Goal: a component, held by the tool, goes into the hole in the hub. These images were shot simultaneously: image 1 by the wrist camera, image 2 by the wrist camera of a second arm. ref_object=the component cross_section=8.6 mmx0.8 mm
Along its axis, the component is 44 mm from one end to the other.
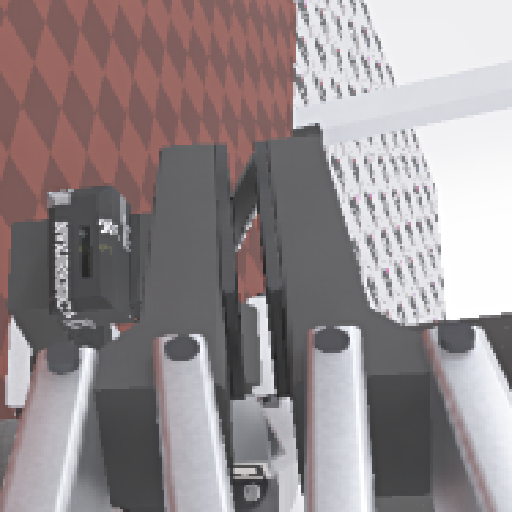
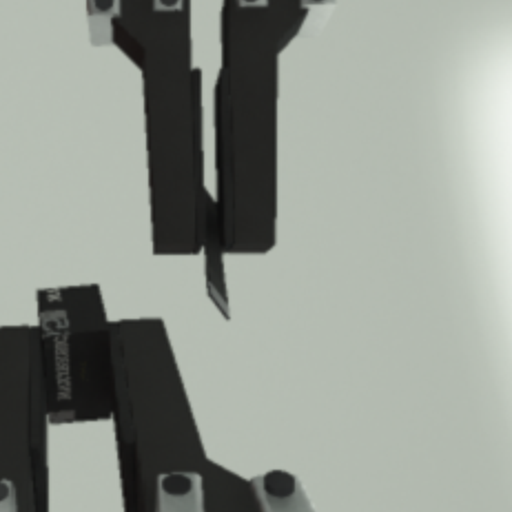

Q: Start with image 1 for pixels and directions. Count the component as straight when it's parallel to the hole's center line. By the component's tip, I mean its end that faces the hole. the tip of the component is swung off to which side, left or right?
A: left
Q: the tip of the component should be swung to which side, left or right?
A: right
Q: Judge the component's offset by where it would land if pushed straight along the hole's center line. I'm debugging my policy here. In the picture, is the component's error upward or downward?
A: Upward
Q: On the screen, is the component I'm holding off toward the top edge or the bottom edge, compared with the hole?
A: top
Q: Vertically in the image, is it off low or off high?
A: High
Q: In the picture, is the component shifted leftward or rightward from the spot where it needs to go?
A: It's shifted rightward.
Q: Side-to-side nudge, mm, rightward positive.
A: -30.9 mm
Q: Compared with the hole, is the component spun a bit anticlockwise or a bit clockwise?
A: clockwise
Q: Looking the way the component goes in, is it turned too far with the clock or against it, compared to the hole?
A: With it
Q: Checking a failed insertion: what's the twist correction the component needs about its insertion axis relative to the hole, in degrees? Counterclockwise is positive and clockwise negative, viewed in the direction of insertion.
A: 31.0°
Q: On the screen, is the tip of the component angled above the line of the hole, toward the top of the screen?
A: Yes
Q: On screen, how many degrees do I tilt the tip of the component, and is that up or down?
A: 2.6°, down
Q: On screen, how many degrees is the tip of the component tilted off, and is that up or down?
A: 2.6°, up
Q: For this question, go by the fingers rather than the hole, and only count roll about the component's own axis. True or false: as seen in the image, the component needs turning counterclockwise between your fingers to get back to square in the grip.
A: True
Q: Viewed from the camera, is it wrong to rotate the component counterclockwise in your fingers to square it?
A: No
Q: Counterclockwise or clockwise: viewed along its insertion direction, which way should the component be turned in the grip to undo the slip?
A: It should be turned counterclockwise in the grip.
